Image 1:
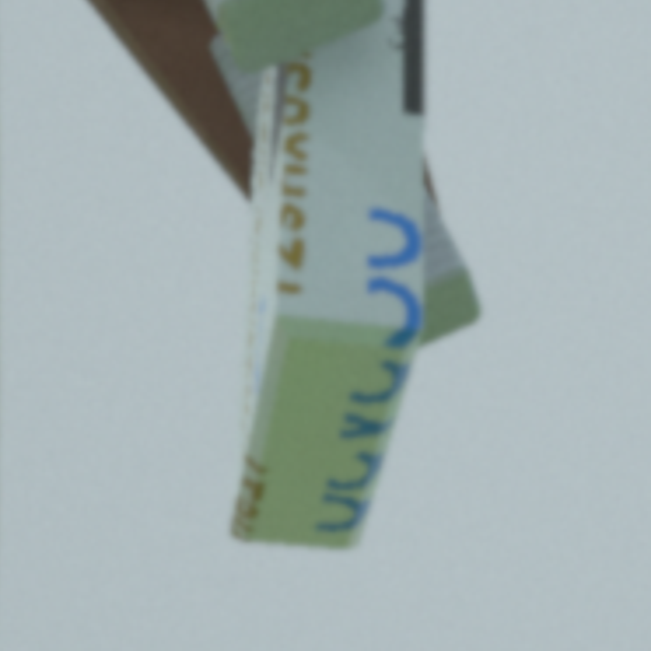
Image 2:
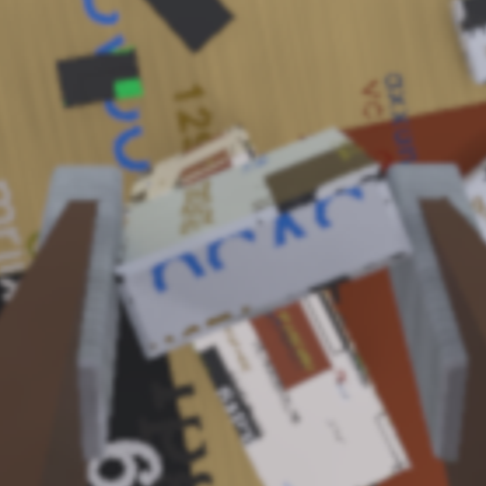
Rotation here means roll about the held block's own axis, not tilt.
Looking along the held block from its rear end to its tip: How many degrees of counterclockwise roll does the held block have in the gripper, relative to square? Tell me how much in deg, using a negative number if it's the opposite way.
21

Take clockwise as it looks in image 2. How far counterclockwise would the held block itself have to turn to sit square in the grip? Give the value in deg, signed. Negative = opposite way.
-21

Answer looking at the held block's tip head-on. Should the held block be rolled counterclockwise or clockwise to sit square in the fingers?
counterclockwise
